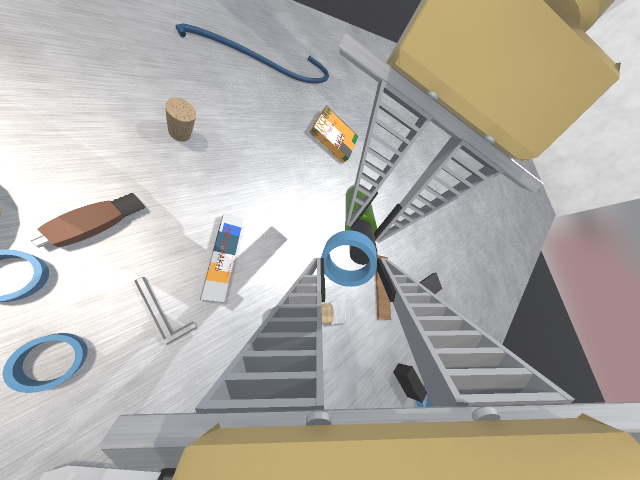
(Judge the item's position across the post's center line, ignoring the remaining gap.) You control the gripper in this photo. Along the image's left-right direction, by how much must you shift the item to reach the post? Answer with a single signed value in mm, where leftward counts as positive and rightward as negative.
-7.6 mm
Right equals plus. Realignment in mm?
7.6 mm
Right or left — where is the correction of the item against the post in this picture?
Right
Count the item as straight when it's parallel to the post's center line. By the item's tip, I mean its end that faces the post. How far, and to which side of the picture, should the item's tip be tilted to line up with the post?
5.5° to the left
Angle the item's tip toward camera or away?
toward
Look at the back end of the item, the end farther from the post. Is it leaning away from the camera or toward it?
Toward it
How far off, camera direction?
1.8 mm too close to the camera.
